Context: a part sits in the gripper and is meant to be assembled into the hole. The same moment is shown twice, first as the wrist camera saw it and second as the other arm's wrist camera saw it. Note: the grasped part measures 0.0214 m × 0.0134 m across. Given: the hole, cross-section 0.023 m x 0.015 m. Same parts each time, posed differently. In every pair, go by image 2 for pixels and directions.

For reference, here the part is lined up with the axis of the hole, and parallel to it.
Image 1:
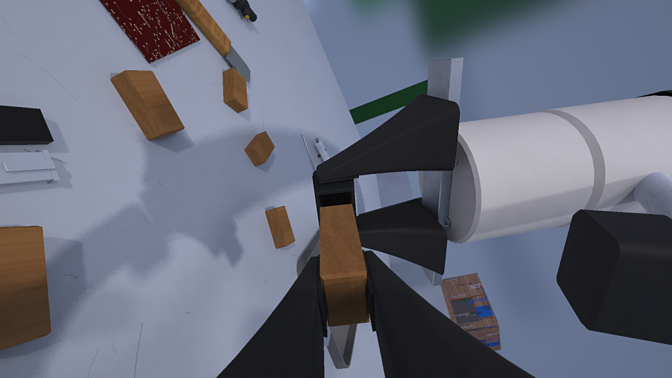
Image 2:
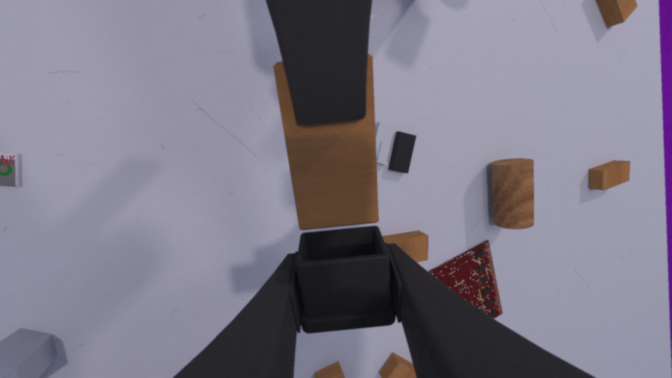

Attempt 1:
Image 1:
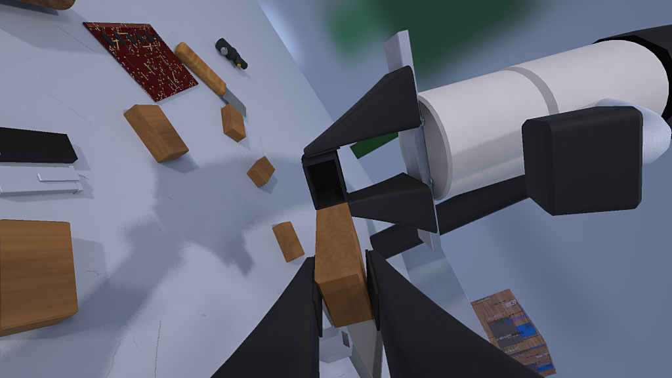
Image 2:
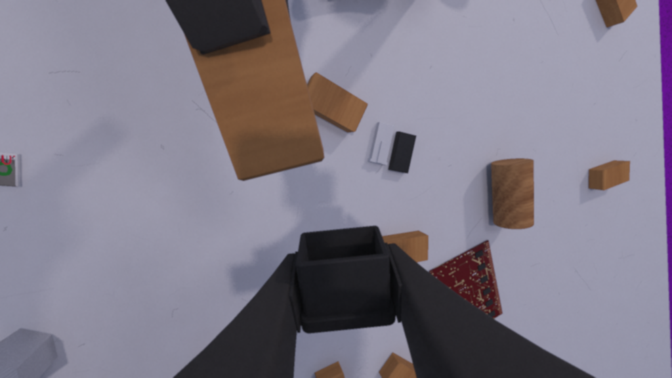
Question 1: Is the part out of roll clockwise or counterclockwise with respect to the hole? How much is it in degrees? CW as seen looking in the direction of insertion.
2° counterclockwise
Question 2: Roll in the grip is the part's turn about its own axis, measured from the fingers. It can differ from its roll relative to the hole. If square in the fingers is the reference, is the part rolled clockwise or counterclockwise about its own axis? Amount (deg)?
10° counterclockwise
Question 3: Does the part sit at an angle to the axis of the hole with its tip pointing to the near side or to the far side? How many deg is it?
4° to the near side
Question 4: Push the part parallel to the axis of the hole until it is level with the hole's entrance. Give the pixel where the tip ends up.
(299, 249)
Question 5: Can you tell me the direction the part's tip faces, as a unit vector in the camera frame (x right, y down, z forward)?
[0.23, 0.92, 0.31]

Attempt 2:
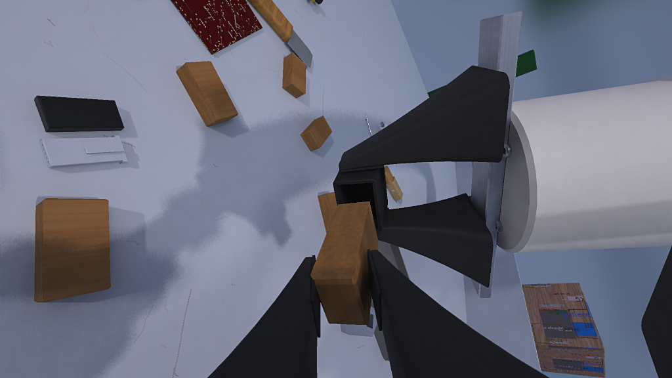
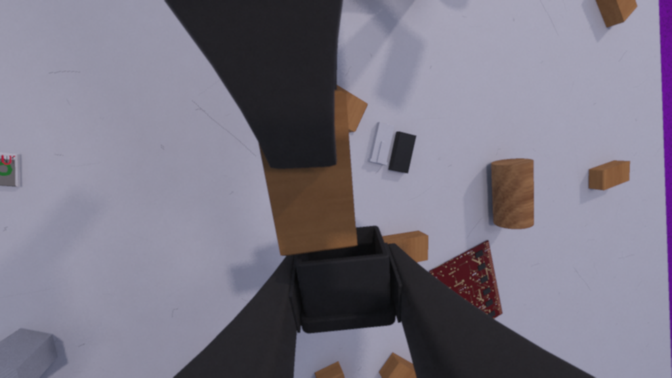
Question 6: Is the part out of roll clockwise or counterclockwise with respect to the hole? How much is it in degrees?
4° counterclockwise
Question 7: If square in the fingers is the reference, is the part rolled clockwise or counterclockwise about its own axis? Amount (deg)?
9° counterclockwise
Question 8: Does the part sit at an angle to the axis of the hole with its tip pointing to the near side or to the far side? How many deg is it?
0°
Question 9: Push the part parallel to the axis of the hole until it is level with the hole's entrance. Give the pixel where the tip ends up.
(319, 245)
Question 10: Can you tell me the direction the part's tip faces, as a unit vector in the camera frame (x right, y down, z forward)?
[0.09, 0.93, 0.36]

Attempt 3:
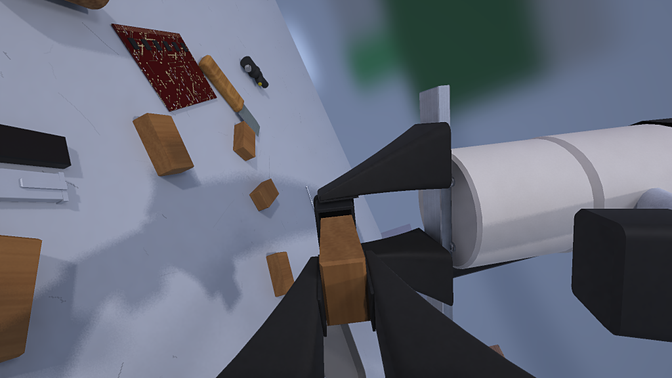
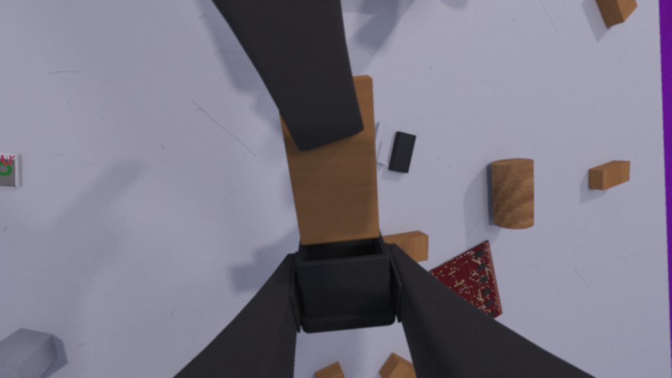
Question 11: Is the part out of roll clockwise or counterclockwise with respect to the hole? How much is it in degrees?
0°
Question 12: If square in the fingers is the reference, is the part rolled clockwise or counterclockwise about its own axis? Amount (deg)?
0°
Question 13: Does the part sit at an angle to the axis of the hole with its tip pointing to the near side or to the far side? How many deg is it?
0°
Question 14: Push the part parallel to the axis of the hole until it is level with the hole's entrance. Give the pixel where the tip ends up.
(340, 243)
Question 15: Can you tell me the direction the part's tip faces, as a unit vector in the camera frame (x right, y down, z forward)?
[0.10, 0.93, 0.37]

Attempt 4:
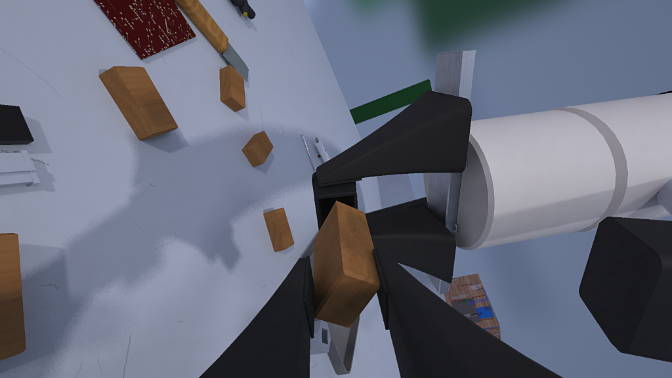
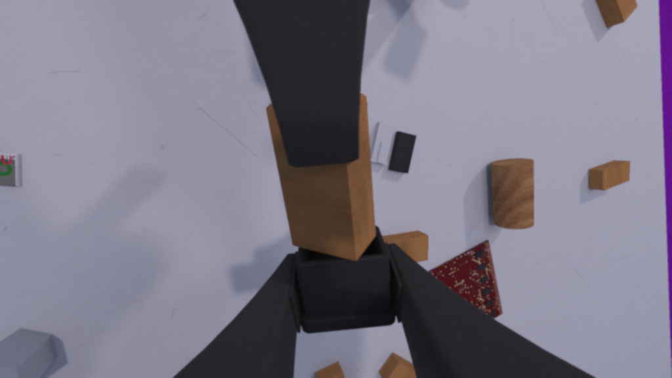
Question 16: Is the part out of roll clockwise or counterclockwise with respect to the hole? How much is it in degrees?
32° clockwise
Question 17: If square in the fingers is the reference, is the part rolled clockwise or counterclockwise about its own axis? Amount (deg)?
32° clockwise
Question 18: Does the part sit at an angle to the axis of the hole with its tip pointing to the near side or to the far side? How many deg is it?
0°
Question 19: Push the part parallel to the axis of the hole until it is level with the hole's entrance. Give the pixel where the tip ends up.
(334, 243)
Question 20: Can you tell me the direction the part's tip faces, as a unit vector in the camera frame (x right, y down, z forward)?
[0.11, 0.93, 0.36]

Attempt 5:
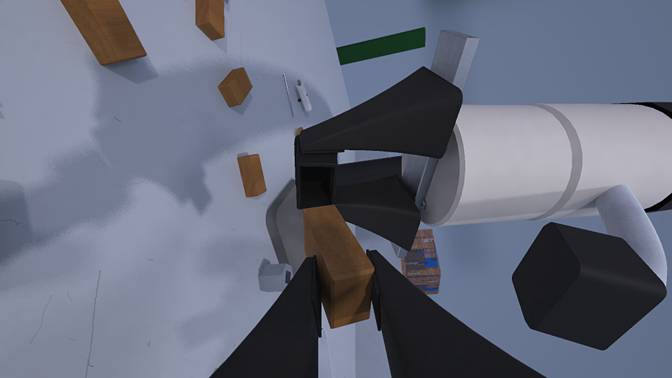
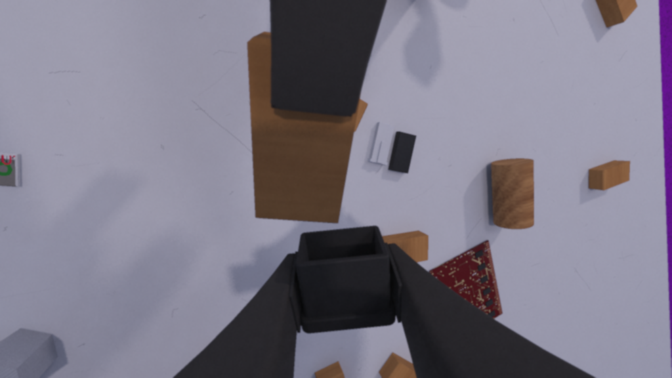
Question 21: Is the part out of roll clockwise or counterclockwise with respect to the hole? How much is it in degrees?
1° counterclockwise
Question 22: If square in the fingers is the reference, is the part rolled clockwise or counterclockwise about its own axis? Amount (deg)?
6° clockwise
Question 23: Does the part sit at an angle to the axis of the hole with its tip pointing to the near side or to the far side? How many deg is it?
14° to the far side
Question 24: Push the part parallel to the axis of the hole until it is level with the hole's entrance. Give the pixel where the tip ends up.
(305, 248)
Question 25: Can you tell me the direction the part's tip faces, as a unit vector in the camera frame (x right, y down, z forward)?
[-0.13, 0.82, 0.55]
